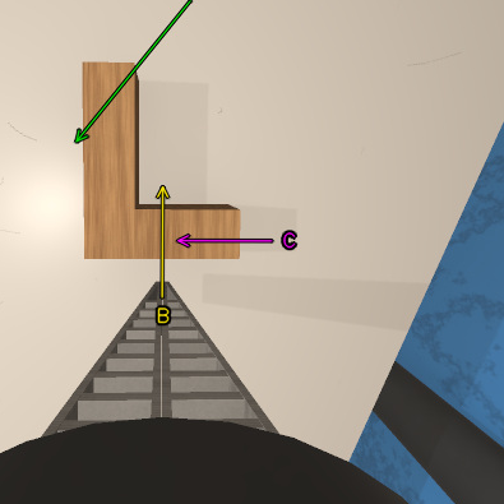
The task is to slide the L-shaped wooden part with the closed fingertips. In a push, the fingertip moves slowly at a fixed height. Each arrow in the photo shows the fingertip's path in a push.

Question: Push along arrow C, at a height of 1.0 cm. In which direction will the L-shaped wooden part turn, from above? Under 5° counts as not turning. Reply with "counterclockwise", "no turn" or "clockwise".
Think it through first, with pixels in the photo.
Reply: The push goes from (271, 240) to (178, 240).
In the photo, it goes mostly left.
The center of mass is at (139, 187).
The push's line passes below the center of mass.
Pushing left, below the center of mass, turns it clockwise.
Answer: clockwise
